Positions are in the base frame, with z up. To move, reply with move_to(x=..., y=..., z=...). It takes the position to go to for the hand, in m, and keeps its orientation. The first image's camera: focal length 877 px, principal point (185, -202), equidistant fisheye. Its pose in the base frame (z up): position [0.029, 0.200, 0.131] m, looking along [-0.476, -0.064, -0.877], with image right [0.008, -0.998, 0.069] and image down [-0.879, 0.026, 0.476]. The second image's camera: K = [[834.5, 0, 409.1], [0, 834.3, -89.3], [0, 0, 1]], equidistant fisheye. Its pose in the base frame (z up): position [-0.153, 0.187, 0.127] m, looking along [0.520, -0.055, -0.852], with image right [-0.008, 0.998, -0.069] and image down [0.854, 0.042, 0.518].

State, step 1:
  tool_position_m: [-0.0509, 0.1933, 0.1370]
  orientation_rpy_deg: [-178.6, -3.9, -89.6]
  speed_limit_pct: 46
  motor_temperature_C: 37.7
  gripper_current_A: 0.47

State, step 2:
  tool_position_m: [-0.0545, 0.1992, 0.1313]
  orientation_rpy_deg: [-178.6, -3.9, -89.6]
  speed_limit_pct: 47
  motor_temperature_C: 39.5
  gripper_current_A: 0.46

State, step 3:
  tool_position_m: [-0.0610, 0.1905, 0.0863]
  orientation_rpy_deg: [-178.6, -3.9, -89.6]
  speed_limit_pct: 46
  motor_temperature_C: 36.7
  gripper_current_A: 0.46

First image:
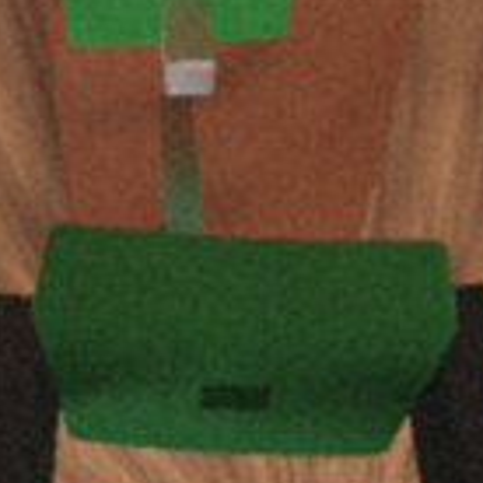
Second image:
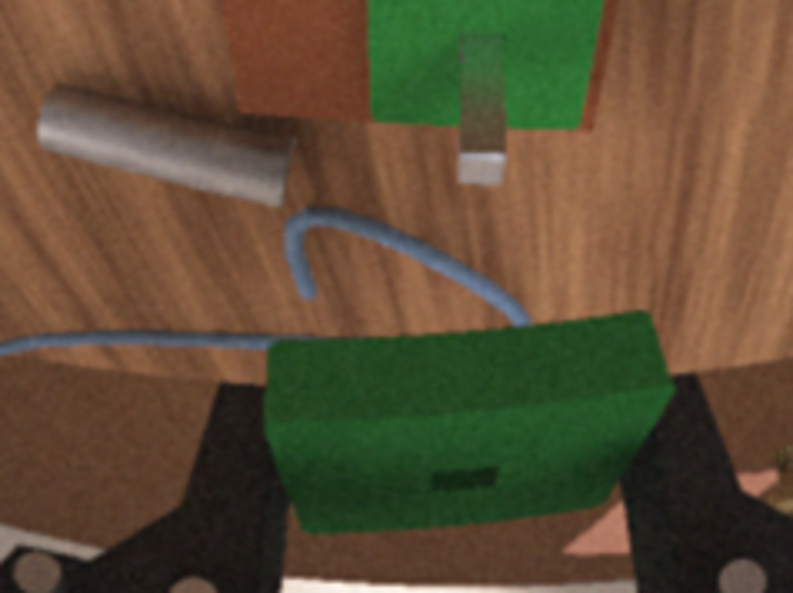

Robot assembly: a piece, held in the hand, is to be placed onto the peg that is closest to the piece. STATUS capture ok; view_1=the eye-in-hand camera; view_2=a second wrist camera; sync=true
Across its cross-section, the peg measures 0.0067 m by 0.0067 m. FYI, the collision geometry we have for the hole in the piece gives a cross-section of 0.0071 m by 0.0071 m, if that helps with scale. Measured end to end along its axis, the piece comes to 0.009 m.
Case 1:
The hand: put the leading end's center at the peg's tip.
move_to(x=-0.0603, y=0.1931, z=0.0484)

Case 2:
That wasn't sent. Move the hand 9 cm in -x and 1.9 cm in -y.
move_to(x=-0.1510, y=0.1715, z=0.0863)

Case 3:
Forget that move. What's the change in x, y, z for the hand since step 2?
[-0.0065, -0.0087, -0.0450]

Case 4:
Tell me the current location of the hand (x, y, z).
[-0.0610, 0.1905, 0.0863]
